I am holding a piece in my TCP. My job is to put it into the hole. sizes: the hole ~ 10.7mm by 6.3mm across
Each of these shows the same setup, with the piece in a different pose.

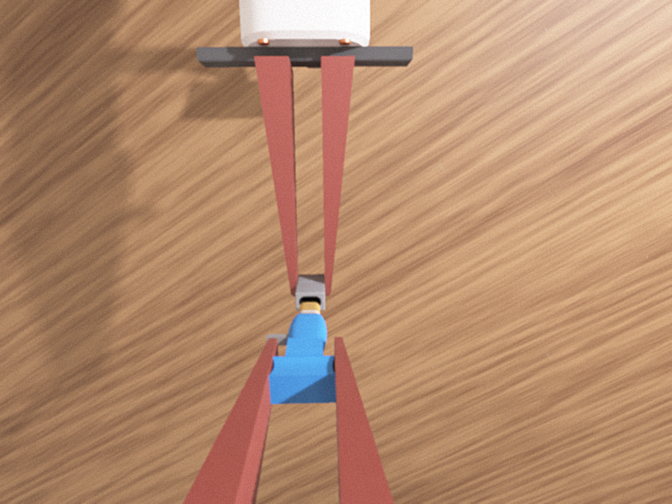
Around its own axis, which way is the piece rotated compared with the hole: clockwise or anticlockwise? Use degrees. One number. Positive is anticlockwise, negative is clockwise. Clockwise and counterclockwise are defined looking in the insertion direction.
0.0

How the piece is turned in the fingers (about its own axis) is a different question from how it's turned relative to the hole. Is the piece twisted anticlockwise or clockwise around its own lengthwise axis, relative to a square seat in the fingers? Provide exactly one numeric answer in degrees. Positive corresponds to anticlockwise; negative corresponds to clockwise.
0.0
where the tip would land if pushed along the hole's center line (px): (310, 302)
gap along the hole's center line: 5.4 mm

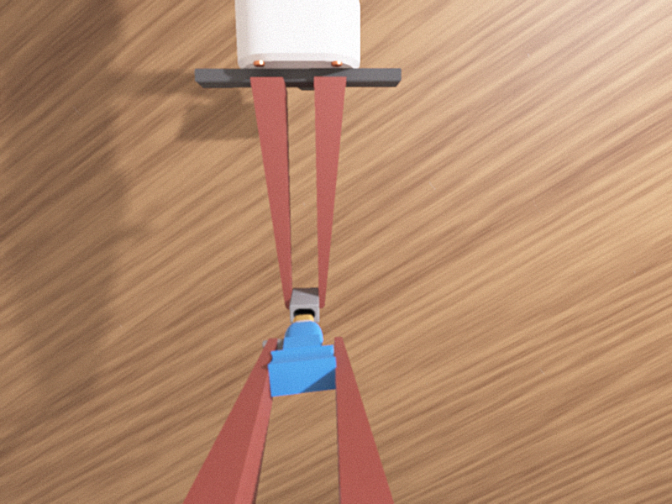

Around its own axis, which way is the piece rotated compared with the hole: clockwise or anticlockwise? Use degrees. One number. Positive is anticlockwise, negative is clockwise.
3.6

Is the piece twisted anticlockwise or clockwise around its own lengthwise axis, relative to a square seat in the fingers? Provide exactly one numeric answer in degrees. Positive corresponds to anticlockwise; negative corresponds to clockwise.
3.9
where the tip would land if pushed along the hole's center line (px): (303, 314)
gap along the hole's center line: 6.4 mm
